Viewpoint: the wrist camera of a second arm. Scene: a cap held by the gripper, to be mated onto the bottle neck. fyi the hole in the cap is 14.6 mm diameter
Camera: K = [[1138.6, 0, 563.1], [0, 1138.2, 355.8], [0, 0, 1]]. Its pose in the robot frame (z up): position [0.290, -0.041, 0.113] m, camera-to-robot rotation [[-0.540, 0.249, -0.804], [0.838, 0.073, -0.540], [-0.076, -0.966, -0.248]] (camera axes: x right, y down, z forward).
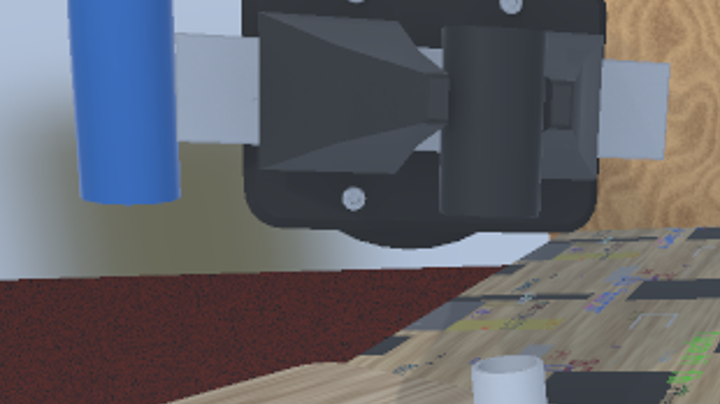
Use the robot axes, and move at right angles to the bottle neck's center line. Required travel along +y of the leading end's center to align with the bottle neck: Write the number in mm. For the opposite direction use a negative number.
+3.5
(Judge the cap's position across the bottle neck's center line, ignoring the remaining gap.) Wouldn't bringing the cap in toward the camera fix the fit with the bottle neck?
Yes
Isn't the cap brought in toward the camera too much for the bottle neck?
No
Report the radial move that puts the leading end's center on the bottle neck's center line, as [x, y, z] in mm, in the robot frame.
[3.4, 3.5, 0.0]
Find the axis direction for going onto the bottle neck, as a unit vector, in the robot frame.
[0.00, 0.00, -1.00]
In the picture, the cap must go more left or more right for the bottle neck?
More right
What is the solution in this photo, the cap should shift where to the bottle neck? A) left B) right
B
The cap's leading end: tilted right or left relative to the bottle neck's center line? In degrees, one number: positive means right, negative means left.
-7
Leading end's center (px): (489, 213)
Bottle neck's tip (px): (507, 364)
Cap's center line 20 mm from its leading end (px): (493, 95)
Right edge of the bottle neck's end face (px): (543, 360)
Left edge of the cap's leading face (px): (438, 211)
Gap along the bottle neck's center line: 25.7 mm
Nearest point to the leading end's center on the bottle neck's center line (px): (493, 217)
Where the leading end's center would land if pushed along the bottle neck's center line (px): (502, 357)
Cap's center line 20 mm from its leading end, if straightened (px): (478, 95)
